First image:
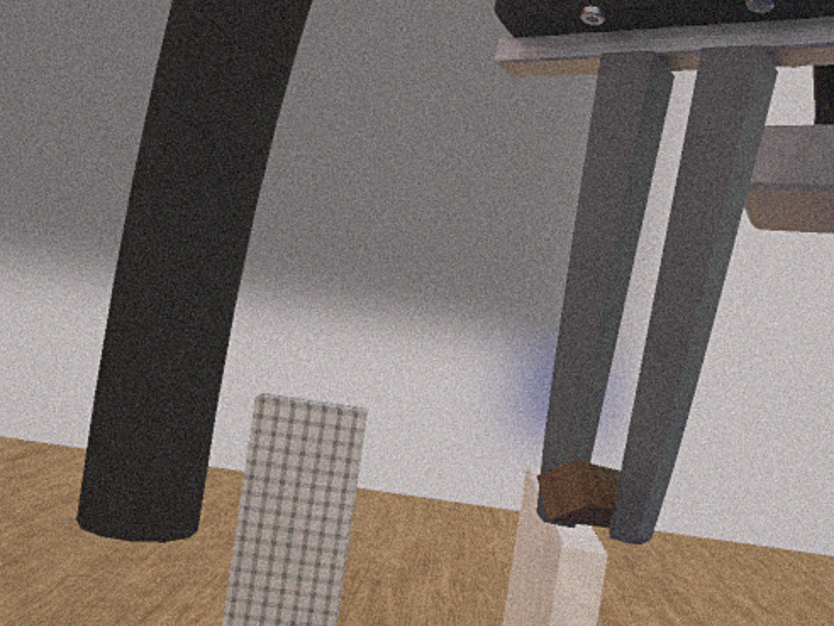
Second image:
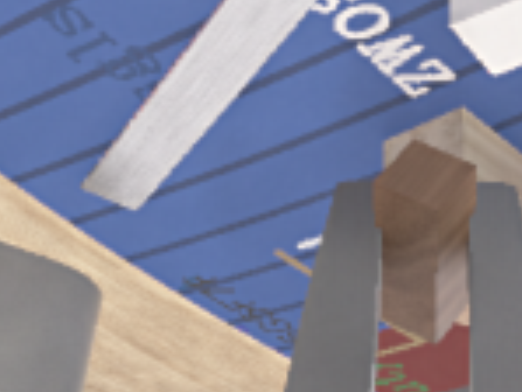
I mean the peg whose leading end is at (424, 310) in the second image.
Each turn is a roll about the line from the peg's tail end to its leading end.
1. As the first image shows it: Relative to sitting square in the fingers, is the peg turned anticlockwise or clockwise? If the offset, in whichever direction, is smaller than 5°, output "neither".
anticlockwise
